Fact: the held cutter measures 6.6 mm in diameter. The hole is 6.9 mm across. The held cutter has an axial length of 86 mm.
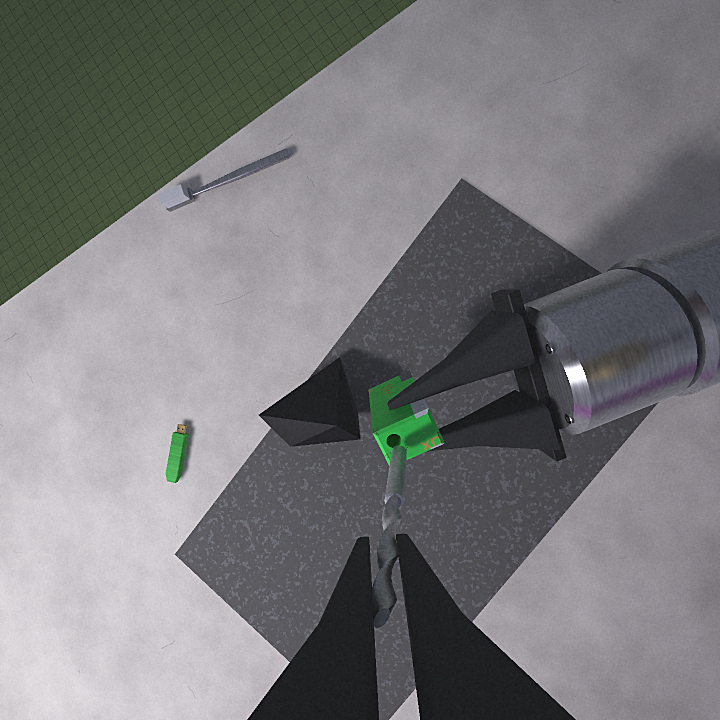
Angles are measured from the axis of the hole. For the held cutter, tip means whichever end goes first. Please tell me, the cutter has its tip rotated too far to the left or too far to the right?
Too far to the right.

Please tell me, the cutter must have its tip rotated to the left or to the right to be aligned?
To the left.

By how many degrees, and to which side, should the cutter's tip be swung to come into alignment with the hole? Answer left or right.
9 degrees, left

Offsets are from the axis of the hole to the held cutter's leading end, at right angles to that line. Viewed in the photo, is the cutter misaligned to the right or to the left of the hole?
Right

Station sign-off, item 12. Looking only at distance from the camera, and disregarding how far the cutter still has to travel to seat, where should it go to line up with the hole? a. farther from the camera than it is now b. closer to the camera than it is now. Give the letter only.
b
